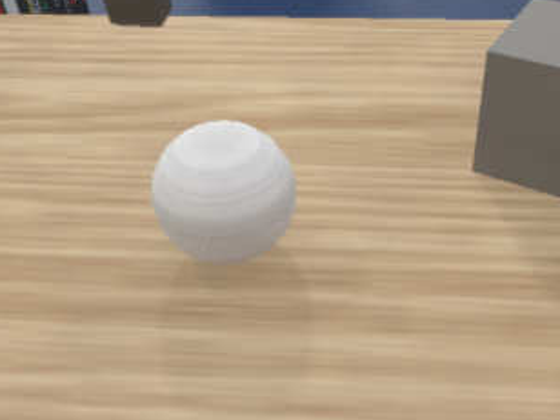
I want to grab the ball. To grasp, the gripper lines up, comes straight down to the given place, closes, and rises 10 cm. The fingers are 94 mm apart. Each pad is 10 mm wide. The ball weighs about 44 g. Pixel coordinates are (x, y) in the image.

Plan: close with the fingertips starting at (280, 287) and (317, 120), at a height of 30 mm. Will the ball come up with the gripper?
No.
